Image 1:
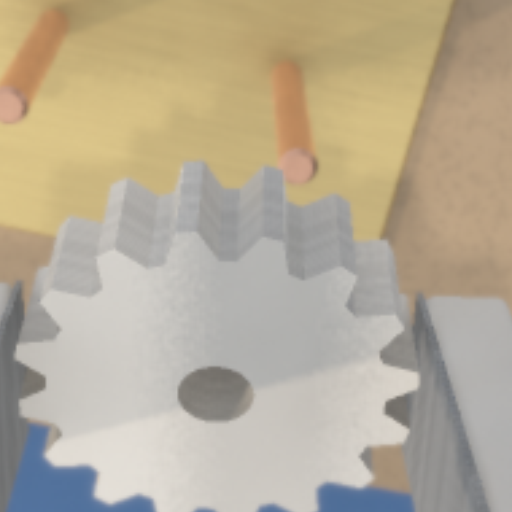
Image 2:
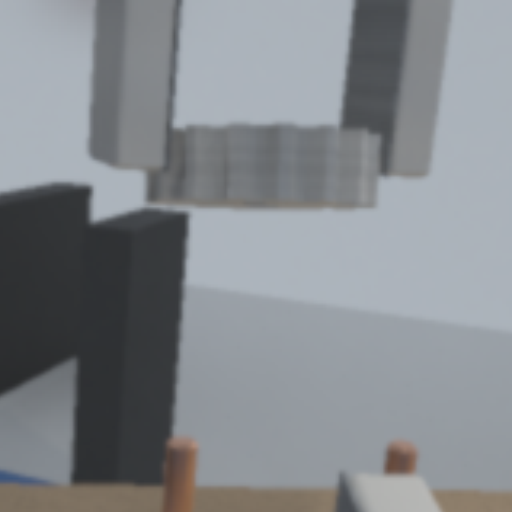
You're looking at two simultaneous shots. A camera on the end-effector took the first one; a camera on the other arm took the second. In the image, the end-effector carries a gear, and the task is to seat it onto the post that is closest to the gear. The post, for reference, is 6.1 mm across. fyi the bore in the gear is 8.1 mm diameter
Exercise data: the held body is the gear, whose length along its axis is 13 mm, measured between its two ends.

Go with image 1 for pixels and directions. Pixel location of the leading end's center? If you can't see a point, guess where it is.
(220, 316)

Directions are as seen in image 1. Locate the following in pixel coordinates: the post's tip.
(298, 168)

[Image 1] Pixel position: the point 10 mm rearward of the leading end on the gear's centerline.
(216, 378)

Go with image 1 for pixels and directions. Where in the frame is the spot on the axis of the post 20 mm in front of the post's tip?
(305, 225)

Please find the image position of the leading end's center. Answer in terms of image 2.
(259, 204)

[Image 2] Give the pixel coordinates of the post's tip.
(182, 440)

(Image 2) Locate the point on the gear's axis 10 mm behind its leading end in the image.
(261, 150)

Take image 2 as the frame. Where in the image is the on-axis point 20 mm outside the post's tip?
(190, 342)

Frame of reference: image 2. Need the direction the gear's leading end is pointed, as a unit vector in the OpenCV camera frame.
[-0.02, 1.00, 0.10]

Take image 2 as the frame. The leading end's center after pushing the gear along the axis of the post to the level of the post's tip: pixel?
(237, 438)

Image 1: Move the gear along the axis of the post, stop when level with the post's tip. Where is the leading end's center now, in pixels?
(225, 162)

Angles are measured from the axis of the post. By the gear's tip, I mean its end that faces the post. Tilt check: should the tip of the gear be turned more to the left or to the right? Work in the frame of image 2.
left

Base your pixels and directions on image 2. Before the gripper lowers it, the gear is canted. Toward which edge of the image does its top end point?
Left

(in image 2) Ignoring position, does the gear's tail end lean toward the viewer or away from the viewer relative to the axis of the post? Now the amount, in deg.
10° away

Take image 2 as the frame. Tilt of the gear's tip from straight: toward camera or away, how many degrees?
Toward, 10°

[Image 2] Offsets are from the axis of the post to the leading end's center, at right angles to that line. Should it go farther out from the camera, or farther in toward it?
Farther in toward the camera, 3.8 mm.
